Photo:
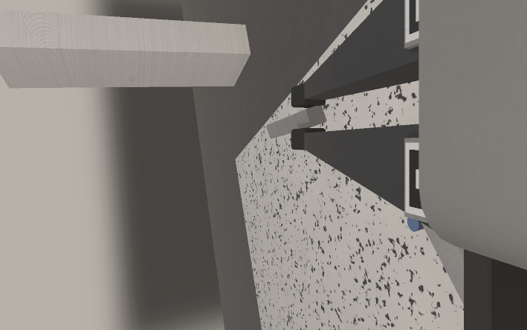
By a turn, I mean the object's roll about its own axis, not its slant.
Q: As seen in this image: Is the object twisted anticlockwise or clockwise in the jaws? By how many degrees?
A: anticlockwise, 18.1°
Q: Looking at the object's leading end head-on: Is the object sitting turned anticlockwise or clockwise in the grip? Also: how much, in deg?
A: clockwise, 18.1°
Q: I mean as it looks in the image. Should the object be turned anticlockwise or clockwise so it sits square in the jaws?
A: clockwise
